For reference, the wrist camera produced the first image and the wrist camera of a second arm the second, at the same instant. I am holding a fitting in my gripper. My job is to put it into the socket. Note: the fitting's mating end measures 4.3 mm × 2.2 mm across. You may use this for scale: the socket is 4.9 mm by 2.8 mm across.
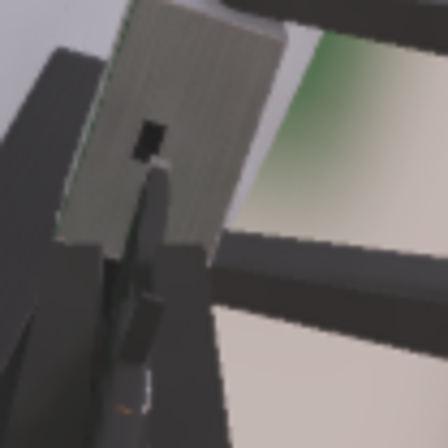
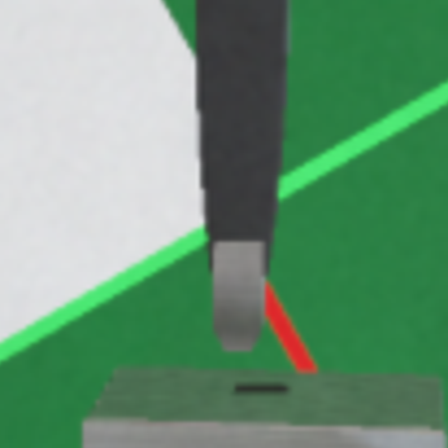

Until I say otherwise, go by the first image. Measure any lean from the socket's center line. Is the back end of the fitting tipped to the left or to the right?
left
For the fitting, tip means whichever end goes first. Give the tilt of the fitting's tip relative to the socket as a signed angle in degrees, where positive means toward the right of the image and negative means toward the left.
+2°
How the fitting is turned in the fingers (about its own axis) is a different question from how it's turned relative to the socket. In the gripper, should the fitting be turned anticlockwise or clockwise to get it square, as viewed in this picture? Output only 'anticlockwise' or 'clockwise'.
anticlockwise
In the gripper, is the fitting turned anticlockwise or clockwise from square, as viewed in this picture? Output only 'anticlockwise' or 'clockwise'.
clockwise
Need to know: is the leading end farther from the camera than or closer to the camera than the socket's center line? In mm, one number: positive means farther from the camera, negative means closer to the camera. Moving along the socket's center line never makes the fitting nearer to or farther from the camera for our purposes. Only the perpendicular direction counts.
+2
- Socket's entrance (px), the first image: [149, 142]
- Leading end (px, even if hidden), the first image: [154, 171]
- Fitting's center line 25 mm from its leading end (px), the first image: [143, 240]
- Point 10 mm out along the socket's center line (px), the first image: [147, 166]
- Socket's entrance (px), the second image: [261, 388]
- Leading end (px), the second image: [238, 349]
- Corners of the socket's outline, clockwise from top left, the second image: [236, 383], [290, 385], [288, 394], [233, 392]
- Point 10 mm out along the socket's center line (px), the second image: [263, 278]
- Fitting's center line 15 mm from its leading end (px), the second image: [240, 179]
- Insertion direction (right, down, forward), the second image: [-0.02, 0.99, 0.16]
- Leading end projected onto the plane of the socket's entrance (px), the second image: [238, 392]
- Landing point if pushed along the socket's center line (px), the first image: [155, 162]
